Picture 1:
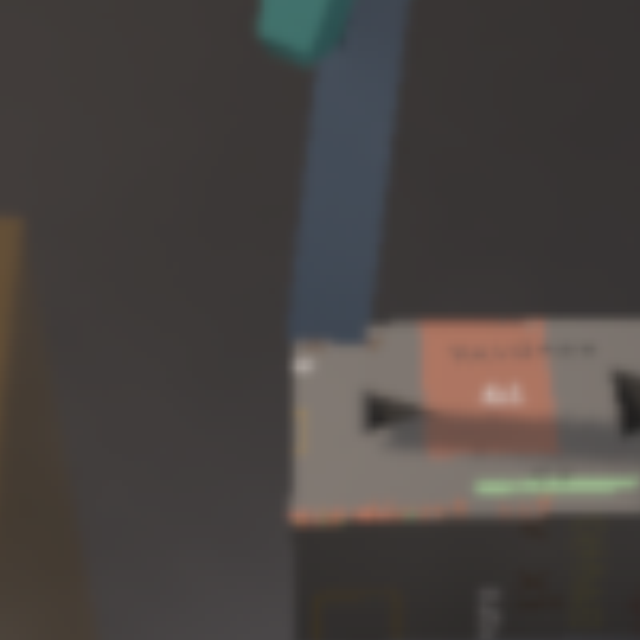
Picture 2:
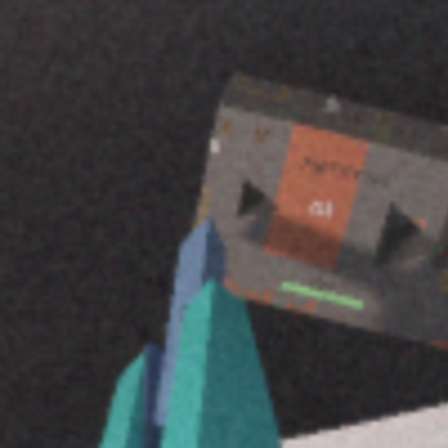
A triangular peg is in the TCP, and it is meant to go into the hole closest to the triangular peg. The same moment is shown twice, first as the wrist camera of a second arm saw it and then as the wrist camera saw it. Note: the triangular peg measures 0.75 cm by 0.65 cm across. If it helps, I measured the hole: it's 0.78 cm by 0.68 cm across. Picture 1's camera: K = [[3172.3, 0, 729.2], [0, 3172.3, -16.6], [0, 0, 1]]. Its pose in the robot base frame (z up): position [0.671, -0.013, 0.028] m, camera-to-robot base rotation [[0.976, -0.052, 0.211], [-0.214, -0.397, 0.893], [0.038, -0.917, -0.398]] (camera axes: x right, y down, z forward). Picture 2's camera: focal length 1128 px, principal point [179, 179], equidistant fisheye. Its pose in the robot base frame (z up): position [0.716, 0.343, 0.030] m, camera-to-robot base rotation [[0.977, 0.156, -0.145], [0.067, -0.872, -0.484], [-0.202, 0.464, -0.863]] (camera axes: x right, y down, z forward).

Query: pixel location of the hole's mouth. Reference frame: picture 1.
[390, 408]
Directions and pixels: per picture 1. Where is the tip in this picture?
[325, 333]
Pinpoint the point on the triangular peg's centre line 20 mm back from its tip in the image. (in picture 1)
[347, 137]
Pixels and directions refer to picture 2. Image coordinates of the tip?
[206, 236]
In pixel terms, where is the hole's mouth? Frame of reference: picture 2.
[254, 203]
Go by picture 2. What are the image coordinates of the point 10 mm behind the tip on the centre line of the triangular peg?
[202, 268]
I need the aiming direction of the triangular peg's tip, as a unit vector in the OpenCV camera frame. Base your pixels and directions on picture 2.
[0.08, -0.44, 0.89]
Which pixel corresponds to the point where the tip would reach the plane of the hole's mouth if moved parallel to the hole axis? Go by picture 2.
[216, 207]
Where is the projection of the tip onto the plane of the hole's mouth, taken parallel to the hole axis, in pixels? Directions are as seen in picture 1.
[326, 423]
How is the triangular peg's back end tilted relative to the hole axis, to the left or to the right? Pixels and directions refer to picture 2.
Right
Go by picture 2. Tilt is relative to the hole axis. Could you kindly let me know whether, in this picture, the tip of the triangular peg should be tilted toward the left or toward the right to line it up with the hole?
The tip should be tilted toward the right.
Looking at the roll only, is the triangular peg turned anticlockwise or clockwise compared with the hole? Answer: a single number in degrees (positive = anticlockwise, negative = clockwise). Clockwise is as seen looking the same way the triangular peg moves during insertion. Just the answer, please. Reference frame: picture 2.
-26.8
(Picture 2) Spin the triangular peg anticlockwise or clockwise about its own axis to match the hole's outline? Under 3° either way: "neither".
Anticlockwise
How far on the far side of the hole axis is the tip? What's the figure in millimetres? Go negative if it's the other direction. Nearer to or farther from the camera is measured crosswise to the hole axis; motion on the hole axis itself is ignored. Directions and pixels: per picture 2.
2.9
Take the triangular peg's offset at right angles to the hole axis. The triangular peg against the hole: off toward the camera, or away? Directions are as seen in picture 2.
away
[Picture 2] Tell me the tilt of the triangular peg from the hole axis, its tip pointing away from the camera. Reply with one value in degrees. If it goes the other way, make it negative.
3.8
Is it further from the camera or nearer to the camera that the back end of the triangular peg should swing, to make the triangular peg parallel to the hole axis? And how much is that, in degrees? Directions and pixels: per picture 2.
3.8° further
